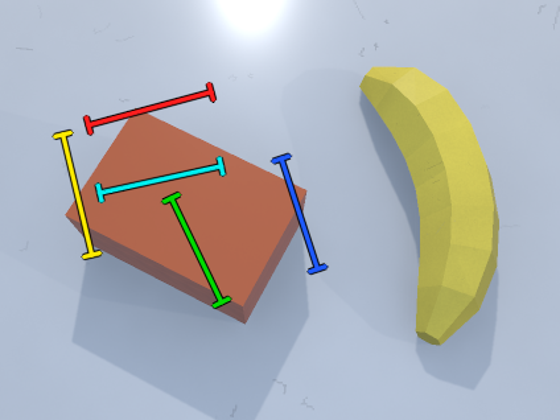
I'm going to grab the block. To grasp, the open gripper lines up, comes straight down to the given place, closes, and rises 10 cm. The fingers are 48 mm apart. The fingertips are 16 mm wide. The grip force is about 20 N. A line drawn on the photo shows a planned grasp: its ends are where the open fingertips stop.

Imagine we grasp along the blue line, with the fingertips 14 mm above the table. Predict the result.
It slips out as the fingers close.
